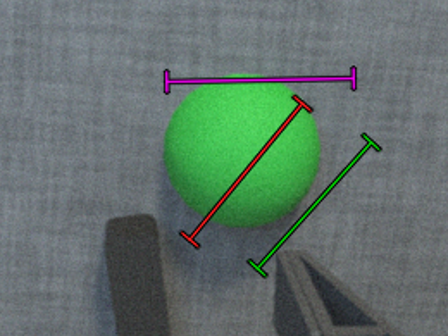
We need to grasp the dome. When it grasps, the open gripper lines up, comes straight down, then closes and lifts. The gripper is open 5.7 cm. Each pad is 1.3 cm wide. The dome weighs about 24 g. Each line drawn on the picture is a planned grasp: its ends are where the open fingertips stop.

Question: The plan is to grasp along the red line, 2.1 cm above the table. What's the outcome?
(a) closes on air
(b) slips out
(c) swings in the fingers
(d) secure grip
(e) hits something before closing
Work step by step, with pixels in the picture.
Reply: Open fingertips: [189, 239] and [302, 103]
Way in: clear.
The fingers overlap it by 0.6 cm from their tips.
They meet a corner or a slope.
That's too steep for friction to hold.
Answer: b
